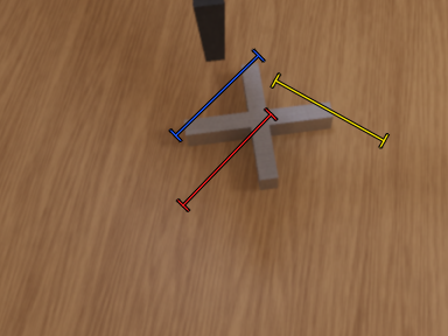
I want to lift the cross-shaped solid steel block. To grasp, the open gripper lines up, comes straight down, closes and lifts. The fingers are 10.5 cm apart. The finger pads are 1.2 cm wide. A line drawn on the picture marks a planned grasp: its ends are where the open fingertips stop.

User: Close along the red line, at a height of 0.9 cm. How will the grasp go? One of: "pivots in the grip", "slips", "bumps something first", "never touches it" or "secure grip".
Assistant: bumps something first
